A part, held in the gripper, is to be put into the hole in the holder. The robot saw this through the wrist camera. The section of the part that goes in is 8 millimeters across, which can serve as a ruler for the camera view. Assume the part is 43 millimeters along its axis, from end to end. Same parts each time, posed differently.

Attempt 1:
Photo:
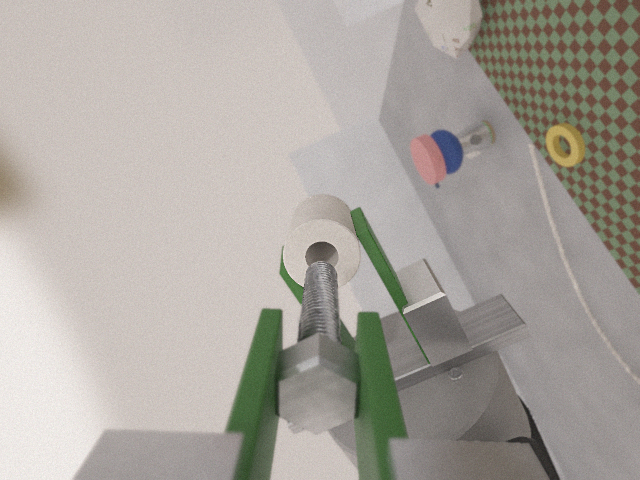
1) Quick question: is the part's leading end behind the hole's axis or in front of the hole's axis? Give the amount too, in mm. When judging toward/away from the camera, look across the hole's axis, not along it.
0.0 mm
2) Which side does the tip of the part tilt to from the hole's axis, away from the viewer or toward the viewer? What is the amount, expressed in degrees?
0°
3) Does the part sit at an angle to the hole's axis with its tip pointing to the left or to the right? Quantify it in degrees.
0°
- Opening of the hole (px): (321, 257)

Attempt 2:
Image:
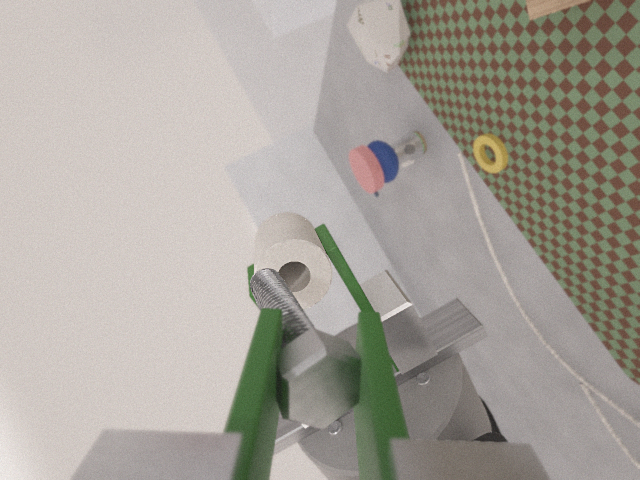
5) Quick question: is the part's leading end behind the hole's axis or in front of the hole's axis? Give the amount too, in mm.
4.0 mm in front
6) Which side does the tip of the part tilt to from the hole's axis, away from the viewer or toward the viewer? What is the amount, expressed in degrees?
0°
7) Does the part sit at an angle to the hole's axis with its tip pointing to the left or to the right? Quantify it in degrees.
11° left
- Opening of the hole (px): (293, 276)

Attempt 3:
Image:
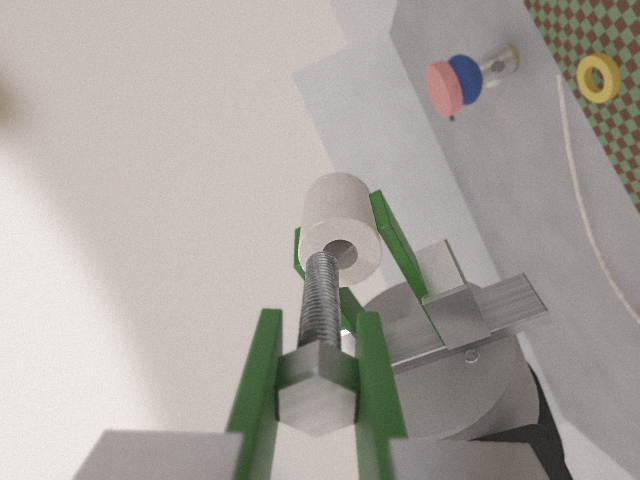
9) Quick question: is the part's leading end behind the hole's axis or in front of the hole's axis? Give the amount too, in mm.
0.4 mm in front
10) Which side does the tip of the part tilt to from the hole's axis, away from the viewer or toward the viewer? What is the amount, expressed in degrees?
6° away
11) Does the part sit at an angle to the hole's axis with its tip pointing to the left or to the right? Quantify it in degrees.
0°
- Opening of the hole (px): (340, 254)

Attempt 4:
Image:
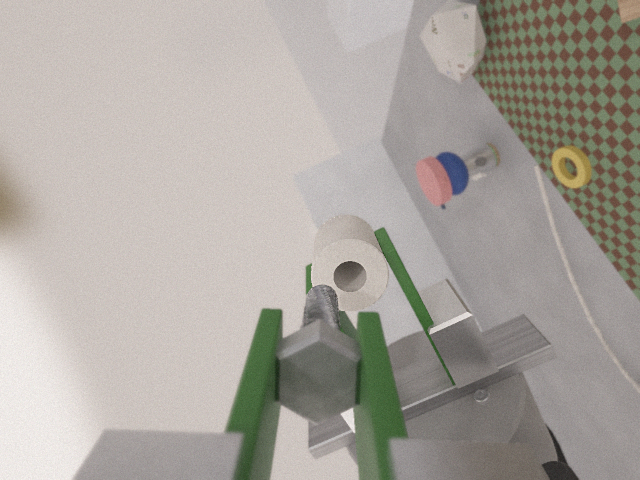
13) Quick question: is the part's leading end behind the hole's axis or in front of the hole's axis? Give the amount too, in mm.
1.3 mm behind
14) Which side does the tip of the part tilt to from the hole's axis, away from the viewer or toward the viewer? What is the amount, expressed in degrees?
9° away
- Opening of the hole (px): (350, 276)

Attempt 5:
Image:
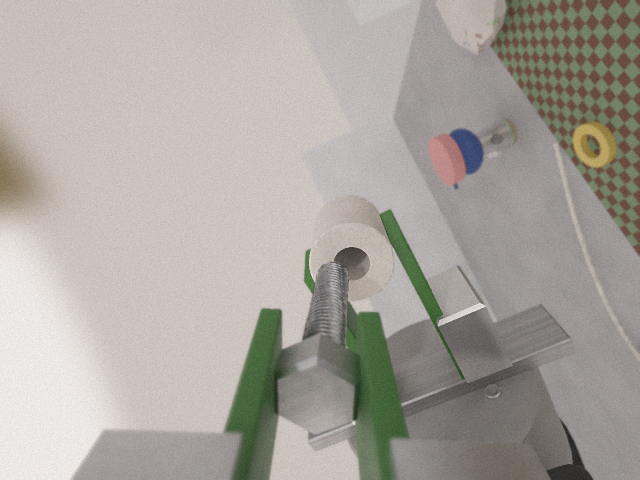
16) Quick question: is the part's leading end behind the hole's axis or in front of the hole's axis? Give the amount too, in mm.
1.8 mm behind
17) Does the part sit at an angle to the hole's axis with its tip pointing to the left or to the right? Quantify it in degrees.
3° right
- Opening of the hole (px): (351, 264)

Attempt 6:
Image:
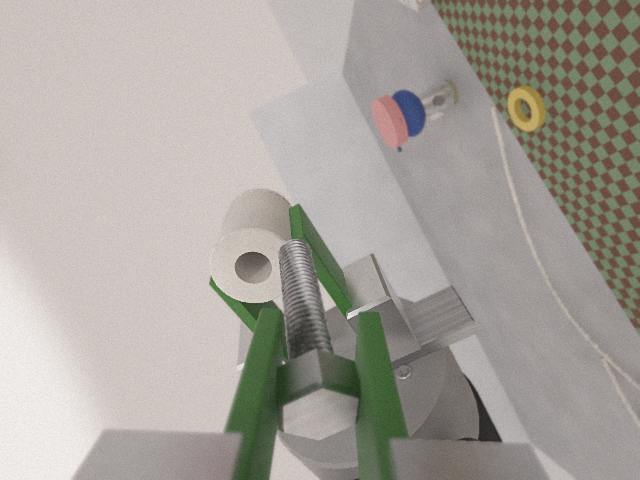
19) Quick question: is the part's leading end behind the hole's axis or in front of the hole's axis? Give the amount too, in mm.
6.4 mm in front
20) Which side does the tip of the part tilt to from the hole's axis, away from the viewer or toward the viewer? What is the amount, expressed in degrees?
6° toward
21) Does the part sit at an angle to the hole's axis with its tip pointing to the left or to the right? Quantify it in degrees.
5° left
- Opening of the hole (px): (253, 268)
